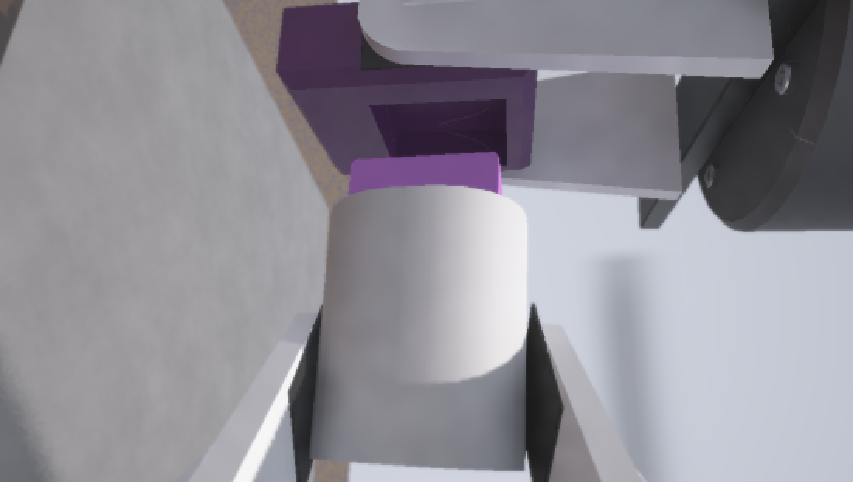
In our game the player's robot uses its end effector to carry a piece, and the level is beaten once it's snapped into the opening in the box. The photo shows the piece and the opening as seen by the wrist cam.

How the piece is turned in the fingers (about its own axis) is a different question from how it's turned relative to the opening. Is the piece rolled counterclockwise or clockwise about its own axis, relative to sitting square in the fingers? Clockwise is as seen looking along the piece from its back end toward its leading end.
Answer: Counterclockwise
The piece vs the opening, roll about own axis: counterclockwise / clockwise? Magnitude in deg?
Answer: Counterclockwise, 2°
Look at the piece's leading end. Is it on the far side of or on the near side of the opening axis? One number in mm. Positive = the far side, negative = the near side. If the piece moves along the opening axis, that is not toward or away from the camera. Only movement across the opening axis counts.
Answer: -9
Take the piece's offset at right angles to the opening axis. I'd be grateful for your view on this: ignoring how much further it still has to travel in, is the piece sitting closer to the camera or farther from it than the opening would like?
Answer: closer
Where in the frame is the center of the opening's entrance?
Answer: (443, 138)
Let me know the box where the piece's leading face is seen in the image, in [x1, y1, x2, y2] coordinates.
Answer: [355, 151, 502, 214]
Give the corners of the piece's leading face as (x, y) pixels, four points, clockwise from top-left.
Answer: (355, 159), (495, 151), (502, 210), (388, 214)
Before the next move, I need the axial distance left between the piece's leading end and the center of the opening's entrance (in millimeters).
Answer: 15 mm
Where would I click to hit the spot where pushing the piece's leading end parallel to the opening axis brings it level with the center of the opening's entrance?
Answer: (438, 114)
